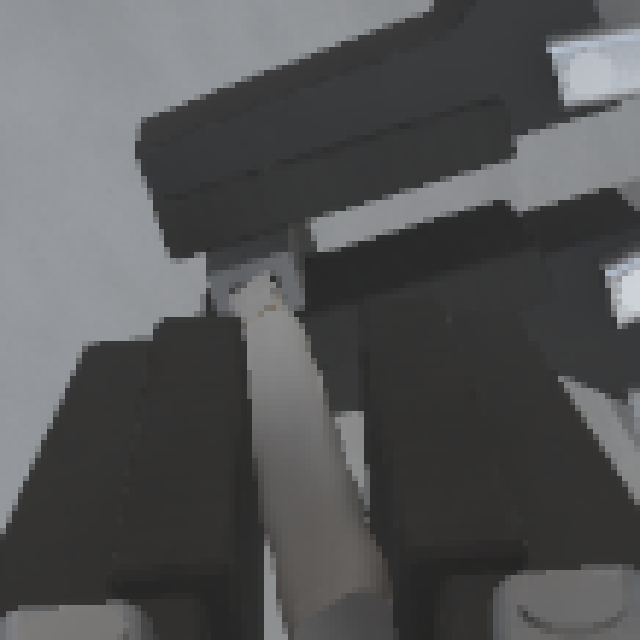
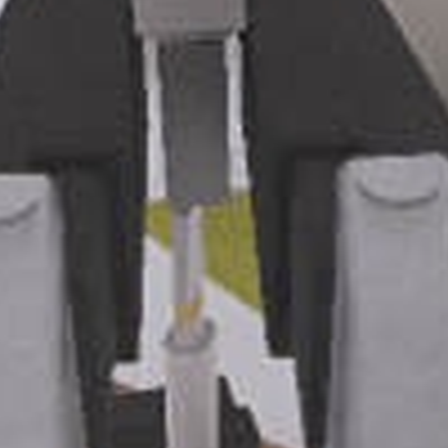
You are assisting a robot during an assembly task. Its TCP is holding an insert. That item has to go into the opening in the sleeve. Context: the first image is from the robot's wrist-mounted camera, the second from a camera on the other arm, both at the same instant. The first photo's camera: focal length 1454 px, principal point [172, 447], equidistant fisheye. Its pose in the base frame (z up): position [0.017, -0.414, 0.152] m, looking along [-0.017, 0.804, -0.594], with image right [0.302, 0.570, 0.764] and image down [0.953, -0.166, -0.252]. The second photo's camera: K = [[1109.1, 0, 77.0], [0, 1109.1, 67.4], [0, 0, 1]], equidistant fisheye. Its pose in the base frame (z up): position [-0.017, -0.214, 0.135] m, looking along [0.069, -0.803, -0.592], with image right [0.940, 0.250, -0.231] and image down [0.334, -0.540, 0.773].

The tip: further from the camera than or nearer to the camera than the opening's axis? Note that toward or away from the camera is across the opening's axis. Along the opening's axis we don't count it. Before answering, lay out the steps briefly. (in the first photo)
The first photo: tip at [252, 289], opening at [256, 291]
The second photo: tip at [185, 205], opening at [197, 179]
Let g be the gap along the axis, d the offset away from the first photo's camera, and s the offset to the right in the first photo
s ≈ -0.3 mm
In the first photo it looks -0.1 mm out along the axis: 0.33 g + 0.94 d = -0.1
In the second photo it looks 2.4 mm out along the axis: 0.83 g - 0.17 d + 0.53 s = 2.4
Solving: g = 2.9 mm, d = -1.1 mm
Answer: nearer

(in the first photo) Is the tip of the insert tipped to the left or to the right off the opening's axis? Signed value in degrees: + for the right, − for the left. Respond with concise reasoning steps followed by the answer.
Tip at [252, 289]
50 mm back along its center line: [319, 538]
If it were straight, that would be at [250, 564]
The difference has a component of 68.7 px to the right
At about 16.45 px/mm, that's 68.7 / 16.45 = 4.2 mm
Its rear end leans asin(4.2 / 50) = 5° that way, so its tip points to the left
Answer: -5

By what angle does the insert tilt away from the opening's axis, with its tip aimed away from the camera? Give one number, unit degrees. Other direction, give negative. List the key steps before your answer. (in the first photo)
Tip at [252, 289]
50 mm back along its center line: [319, 538]
If it were straight, that would be at [250, 564]
The difference has a component of 25.0 px nearer to the camera
At about 14.29 px/mm, that's 25.0 / 14.29 = 1.7 mm
Its rear end leans asin(1.7 / 50) = 2° that way, so its tip points further from the camera
Answer: 2

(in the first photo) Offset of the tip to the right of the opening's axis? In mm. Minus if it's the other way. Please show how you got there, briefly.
Tip at [252, 289], opening at [256, 291]
Gap along the axis ≈ 2.8 mm
Pushed straight in, it lands at [252, 280]
Its miss has a component of 3.5 px to the left
Scale that way ≈ 10.62 px/mm
Offset = 3.5 / 10.62 = 0.3 mm
Answer: -0.3

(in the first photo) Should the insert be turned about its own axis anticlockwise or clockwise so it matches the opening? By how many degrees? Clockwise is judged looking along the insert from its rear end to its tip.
Hard to tell from this view: probably between 35 degrees clockwise and 4 degrees clockwise. I'd look again from closer, or from another side.

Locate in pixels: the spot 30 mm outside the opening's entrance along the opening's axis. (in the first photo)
[256, 424]

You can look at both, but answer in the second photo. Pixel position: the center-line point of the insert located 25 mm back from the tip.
[192, 410]

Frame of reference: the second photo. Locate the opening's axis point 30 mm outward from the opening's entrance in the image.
[205, 409]

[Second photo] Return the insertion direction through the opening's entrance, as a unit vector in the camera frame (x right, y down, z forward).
[-0.09, -0.88, -0.46]

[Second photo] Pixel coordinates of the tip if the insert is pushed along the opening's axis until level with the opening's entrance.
[184, 180]
